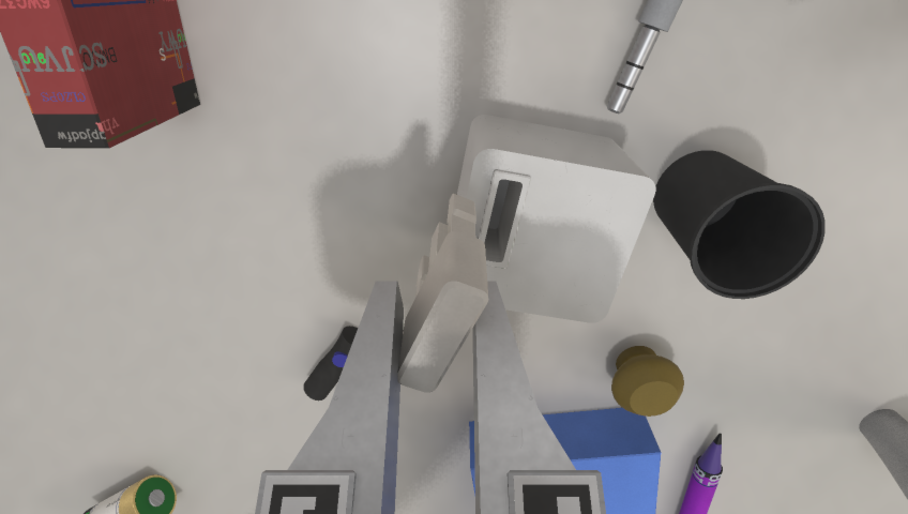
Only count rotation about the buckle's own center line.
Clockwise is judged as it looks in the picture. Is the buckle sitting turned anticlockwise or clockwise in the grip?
Clockwise
